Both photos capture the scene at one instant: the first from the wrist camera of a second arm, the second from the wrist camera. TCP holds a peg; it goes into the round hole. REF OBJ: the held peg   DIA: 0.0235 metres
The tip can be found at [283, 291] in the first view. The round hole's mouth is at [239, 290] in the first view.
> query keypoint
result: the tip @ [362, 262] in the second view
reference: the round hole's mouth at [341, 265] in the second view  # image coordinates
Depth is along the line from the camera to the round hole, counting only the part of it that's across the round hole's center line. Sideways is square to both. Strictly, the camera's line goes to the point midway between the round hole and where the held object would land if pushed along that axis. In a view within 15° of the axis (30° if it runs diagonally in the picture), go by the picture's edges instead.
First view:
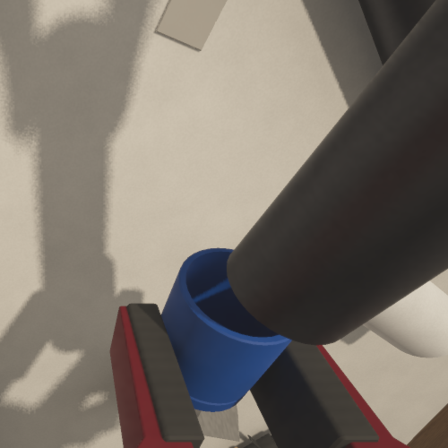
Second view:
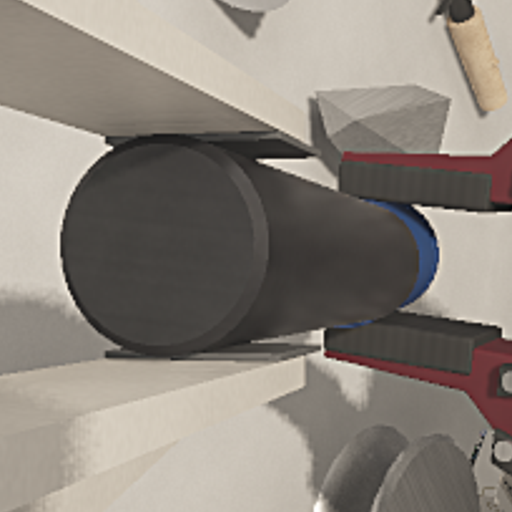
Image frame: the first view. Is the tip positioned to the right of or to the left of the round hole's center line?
right

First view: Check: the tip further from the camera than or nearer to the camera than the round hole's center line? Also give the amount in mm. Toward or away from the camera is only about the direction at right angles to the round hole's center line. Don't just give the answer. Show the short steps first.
The first view: tip at [283, 291], round hole at [239, 290]
The second view: tip at [362, 262], round hole at [341, 265]
Let g be the gap along the axis, d the offset away from the first view's camera, and s the offset to the right in the first view
s ≈ 6.7 mm
In the first view it looks 3.9 mm out along the axis: 0.7 g + 0.71 d - 0.03 s = 3.9
In the second view it looks 0.5 mm across the axis (down is positive): -0.91 d - 0.42 s = 0.5
Solving: g = 9.6 mm, d = -3.6 mm
So: nearer, 3.6 mm

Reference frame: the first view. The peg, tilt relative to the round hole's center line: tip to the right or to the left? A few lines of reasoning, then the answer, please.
Tip at [283, 291]
30 mm back along its center line: [399, 184]
If it were straight, that would be at [368, 172]
The difference has a component of 33.4 px to the right
At about 8.37 px/mm, that's 33.4 / 8.37 = 4.0 mm
Its back end leans asin(4.0 / 30) = 8° that way, so its tip points to the left
So: left
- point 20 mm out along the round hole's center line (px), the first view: [276, 229]
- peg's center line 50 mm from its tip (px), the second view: [303, 257]
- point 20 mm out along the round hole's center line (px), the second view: [310, 273]
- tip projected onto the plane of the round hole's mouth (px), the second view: [375, 258]
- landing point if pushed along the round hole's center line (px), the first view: [263, 318]
